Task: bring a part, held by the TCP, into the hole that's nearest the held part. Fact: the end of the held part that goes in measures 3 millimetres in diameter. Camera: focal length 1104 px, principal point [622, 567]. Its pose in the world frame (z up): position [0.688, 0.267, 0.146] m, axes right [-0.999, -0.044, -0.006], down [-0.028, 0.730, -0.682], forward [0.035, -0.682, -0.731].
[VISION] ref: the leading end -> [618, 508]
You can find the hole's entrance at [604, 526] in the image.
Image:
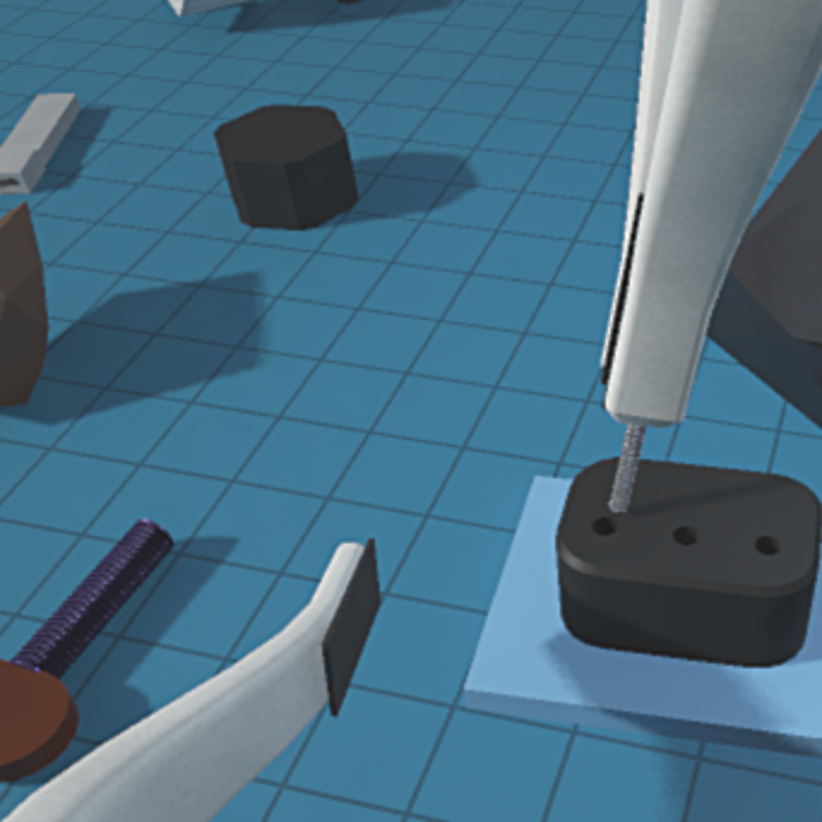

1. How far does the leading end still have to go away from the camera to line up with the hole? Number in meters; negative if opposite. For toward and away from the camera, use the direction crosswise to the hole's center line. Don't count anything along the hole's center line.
-0.0025
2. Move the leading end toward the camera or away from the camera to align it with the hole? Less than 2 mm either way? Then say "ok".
Toward
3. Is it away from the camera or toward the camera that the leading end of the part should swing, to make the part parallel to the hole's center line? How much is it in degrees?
Away, 11°
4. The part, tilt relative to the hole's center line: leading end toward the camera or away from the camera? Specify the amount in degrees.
Toward, 11°
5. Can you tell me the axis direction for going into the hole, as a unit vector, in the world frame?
[0.00, 0.00, -1.00]
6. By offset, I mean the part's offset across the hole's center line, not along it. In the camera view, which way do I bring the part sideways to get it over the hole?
To the left
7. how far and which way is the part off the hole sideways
2.2 mm right
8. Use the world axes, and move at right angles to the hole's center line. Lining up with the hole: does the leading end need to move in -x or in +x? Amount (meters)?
+x, 0.0020 m
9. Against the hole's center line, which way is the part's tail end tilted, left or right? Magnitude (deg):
Right, 12°
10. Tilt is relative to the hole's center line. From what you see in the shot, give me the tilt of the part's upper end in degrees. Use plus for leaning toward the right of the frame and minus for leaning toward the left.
12°
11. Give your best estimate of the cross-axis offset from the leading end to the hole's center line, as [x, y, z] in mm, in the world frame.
[2.0, 2.6, 0.0]
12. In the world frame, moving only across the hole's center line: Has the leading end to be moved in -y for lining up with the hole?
No
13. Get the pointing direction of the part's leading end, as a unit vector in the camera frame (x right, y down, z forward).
[-0.19, 0.80, 0.57]
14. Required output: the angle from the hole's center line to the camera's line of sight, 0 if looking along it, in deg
45°
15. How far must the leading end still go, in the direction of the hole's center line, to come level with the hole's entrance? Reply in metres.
0.0014 m
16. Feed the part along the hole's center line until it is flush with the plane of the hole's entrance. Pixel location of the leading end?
[618, 514]
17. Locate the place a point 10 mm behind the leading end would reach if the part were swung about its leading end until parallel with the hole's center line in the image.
[617, 460]
